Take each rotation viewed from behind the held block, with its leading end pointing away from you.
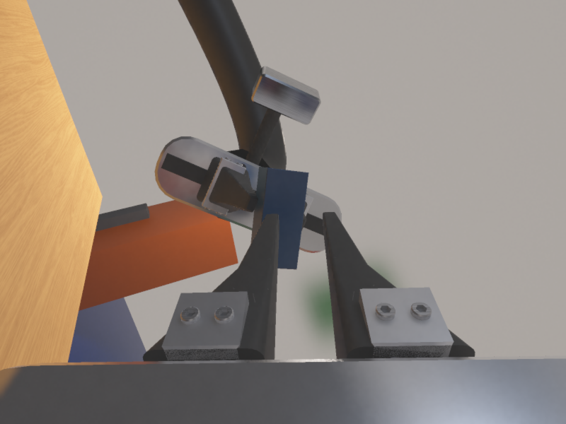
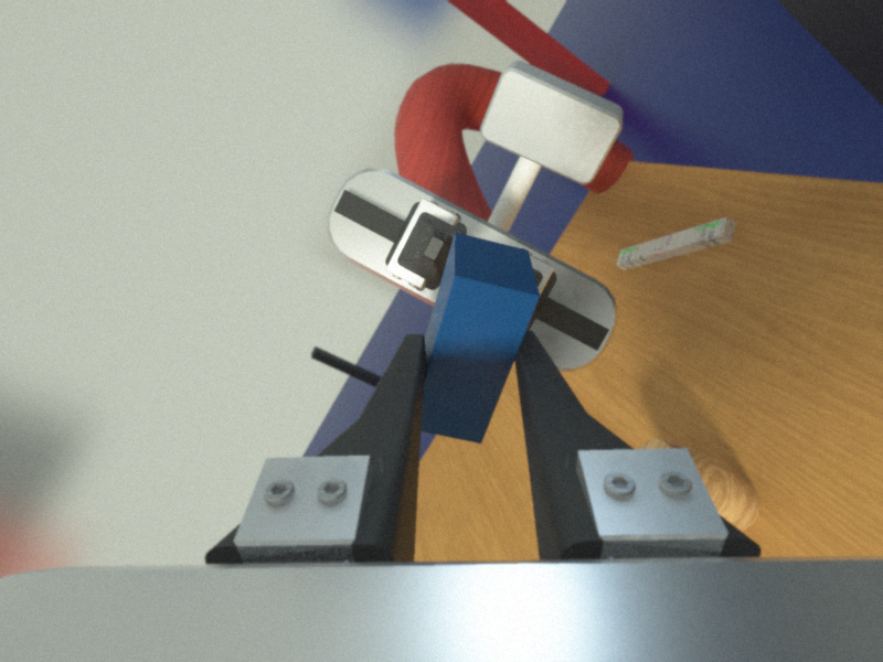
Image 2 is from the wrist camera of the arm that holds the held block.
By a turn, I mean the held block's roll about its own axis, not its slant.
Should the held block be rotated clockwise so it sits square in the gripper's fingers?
no
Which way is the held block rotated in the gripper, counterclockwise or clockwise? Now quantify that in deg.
clockwise, 17.3 degrees
